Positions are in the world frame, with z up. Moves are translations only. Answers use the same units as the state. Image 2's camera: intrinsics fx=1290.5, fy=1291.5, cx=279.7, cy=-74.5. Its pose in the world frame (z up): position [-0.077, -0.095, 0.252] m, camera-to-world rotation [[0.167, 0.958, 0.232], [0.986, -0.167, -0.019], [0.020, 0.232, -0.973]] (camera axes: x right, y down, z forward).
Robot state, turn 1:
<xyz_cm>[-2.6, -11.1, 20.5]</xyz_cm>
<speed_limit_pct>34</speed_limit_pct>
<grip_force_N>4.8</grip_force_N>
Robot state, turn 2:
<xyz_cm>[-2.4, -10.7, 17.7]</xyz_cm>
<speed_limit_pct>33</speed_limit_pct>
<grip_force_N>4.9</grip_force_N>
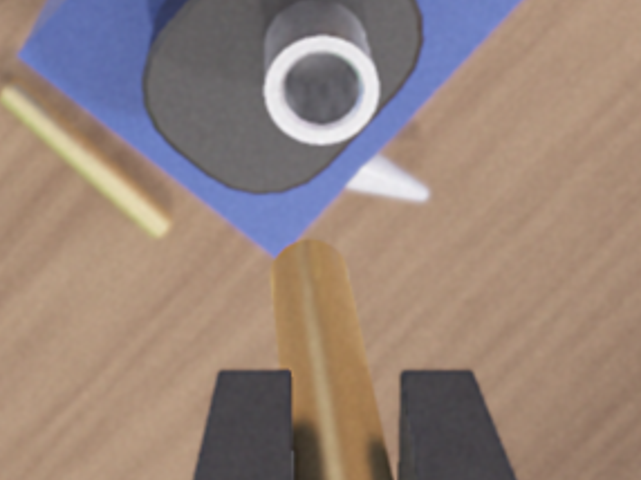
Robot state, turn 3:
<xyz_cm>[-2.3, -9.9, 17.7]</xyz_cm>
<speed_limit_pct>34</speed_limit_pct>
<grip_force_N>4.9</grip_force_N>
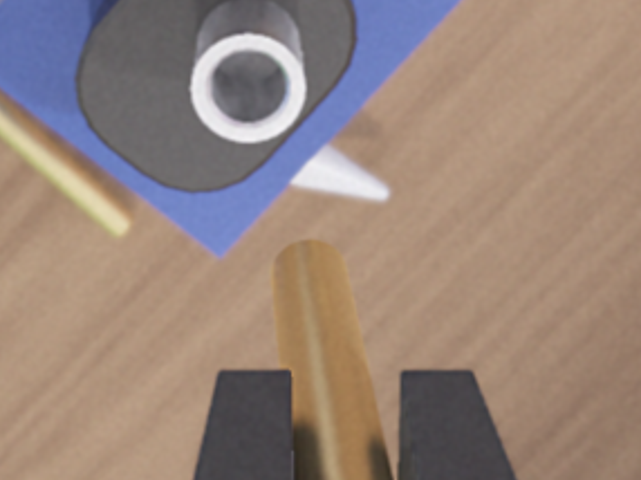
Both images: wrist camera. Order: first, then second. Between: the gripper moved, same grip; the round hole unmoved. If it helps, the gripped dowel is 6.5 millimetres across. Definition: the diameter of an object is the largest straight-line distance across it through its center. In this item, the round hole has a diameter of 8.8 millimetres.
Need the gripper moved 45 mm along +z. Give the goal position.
[-2.3, -9.9, 22.2]
